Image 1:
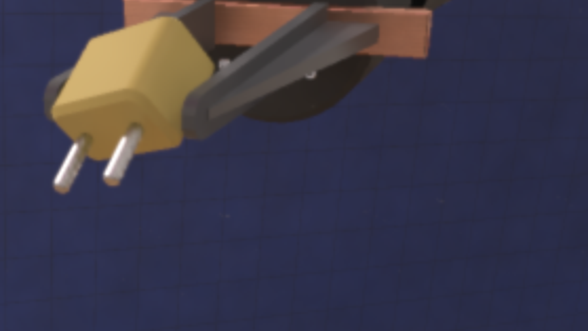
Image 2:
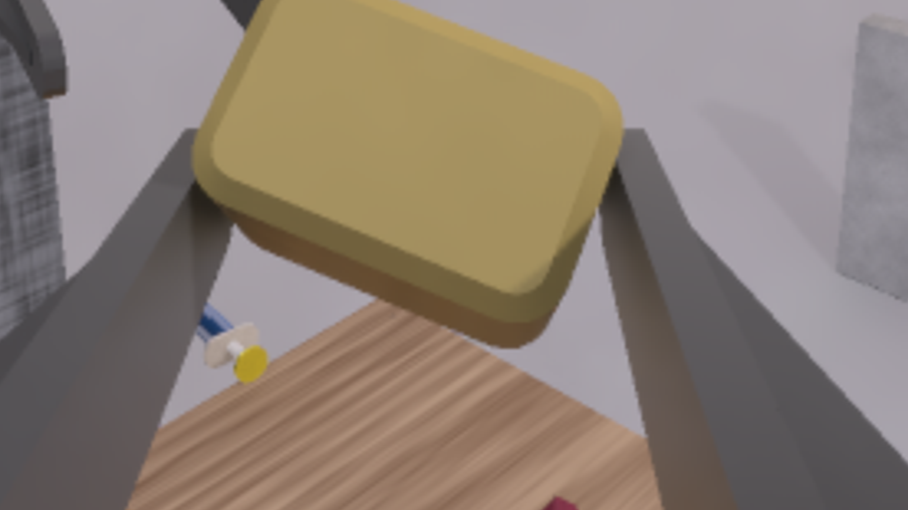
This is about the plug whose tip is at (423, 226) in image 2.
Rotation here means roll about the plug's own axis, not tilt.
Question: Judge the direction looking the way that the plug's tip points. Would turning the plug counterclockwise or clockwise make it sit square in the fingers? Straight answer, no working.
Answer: counterclockwise
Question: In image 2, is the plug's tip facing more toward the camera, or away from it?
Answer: away
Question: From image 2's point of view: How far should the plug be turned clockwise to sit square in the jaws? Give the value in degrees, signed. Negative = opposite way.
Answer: -22
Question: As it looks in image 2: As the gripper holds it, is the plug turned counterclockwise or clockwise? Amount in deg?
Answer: 22° clockwise
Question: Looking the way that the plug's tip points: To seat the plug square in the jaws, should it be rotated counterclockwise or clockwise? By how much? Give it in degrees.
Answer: 22° counterclockwise
